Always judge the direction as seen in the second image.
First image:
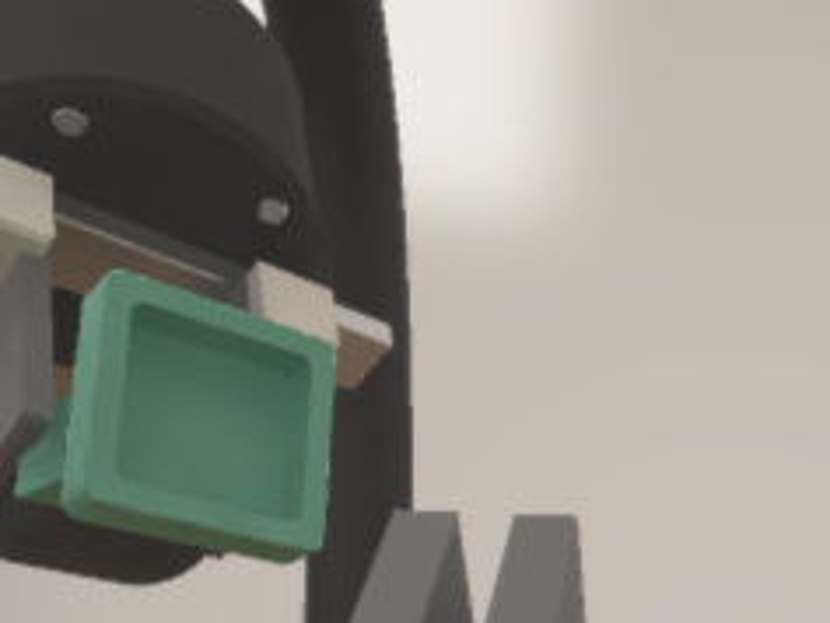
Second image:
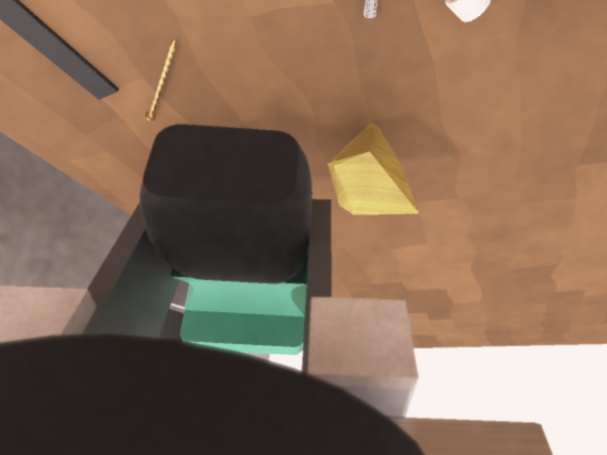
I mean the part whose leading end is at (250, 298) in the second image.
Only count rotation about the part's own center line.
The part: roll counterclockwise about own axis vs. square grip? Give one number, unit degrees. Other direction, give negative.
0
